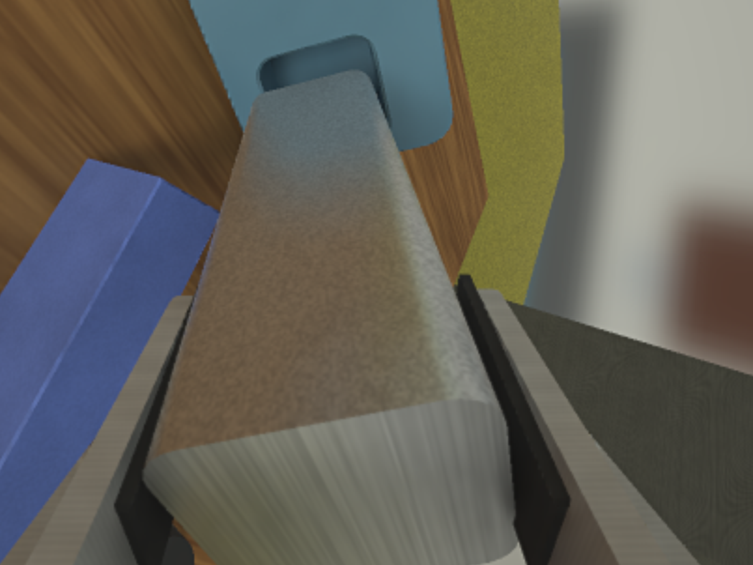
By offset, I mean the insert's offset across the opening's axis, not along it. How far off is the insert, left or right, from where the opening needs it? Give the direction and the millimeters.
1.3 mm left
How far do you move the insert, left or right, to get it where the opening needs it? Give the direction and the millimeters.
1.3 mm right
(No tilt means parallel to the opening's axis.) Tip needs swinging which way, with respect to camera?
Toward the camera.
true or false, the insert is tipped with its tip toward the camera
false
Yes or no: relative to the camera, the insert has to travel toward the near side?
Yes
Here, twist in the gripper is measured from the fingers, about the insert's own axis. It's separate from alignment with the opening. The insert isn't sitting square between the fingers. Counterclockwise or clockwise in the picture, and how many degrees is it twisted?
Counterclockwise, 13°
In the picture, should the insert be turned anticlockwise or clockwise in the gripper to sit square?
clockwise
